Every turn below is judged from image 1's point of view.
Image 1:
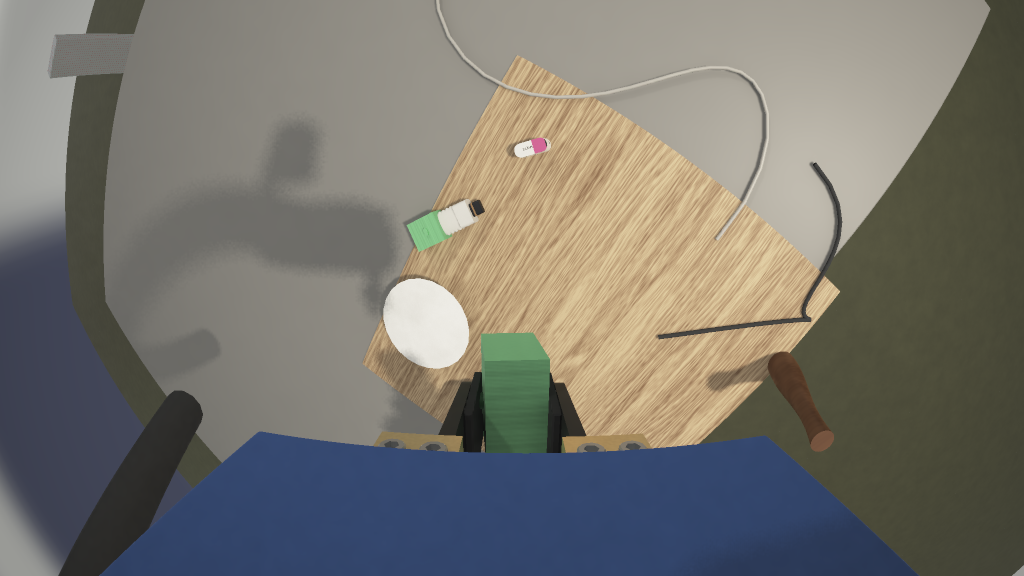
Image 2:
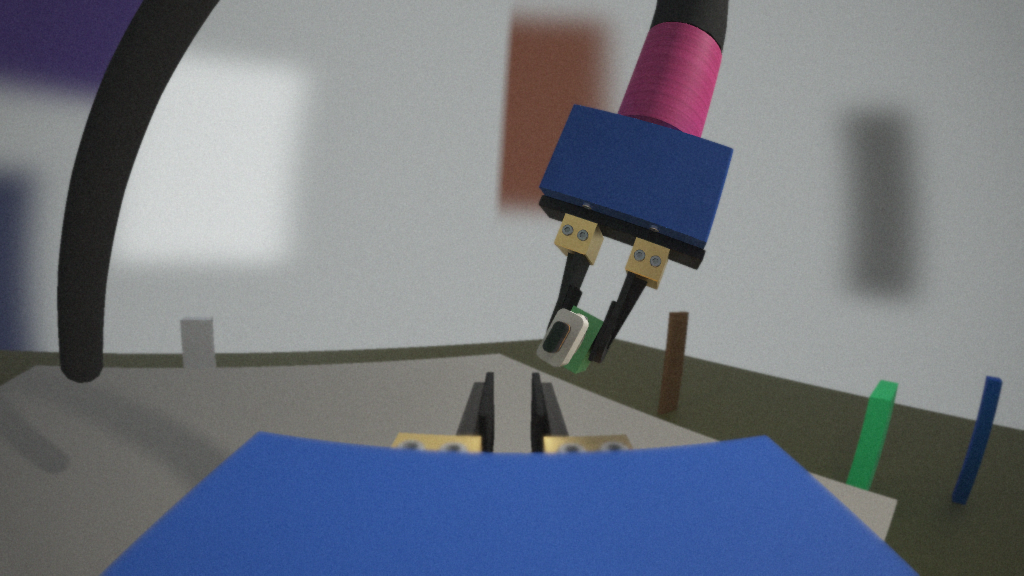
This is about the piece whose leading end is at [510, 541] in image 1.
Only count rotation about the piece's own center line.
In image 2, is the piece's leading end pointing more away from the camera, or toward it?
Toward
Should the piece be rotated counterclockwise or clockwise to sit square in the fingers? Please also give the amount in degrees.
6.3° clockwise
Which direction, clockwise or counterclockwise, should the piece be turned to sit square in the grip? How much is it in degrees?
6.3° clockwise
